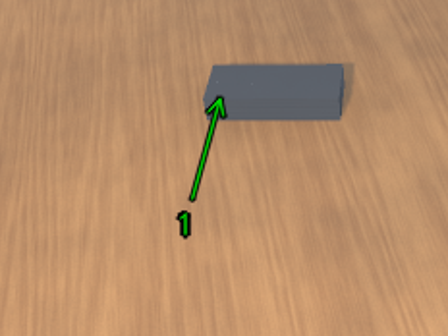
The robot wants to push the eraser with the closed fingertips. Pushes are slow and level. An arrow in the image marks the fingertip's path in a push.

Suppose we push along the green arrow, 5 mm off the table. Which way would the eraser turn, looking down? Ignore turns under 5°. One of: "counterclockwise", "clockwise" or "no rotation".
clockwise
